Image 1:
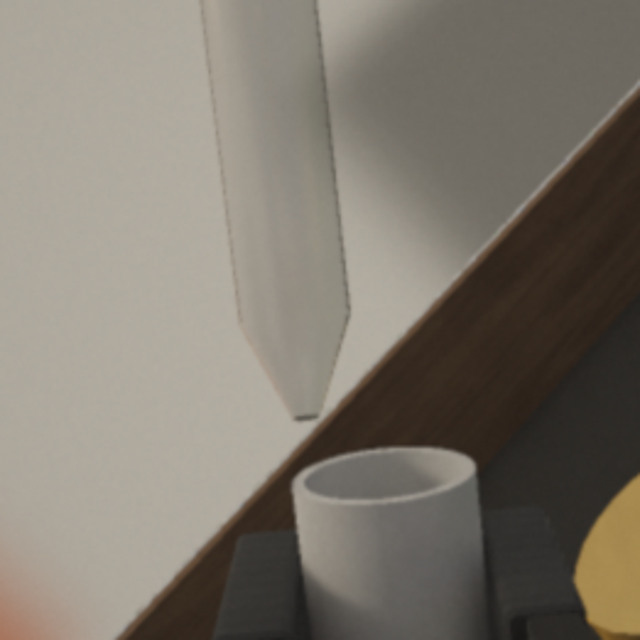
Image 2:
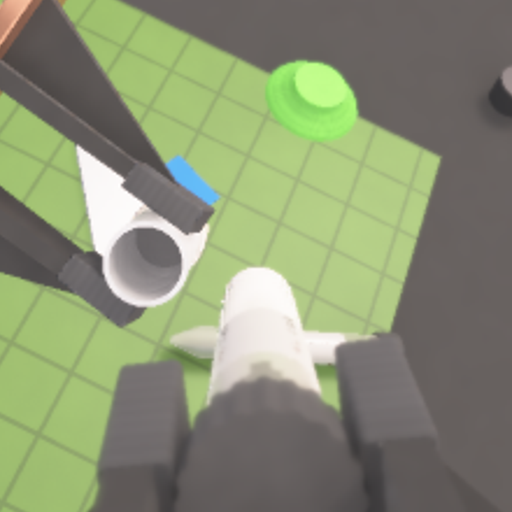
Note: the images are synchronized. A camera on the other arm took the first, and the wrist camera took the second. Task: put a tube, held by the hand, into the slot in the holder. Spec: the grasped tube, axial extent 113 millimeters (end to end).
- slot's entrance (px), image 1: [383, 473]
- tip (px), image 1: [306, 418]
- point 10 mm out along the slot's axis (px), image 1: [373, 381]
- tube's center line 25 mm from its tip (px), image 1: [284, 229]
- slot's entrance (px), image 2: [145, 263]
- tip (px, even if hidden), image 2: [257, 291]
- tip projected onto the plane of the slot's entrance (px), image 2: [257, 290]
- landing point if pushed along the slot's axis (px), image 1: [307, 427]

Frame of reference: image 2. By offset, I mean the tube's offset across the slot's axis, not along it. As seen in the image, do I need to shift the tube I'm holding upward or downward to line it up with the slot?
upward

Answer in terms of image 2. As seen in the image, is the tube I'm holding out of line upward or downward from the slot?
downward

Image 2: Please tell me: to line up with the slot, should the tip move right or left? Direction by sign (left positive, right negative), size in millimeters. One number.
25.4

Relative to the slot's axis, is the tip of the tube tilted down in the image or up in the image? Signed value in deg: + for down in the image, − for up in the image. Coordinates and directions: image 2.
0.0
